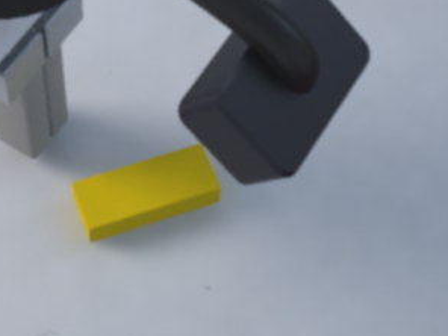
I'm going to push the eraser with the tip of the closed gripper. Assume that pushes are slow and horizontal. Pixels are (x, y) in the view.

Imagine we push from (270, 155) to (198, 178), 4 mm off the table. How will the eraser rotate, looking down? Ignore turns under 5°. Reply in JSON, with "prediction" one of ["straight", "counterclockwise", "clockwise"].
{"prediction": "straight"}
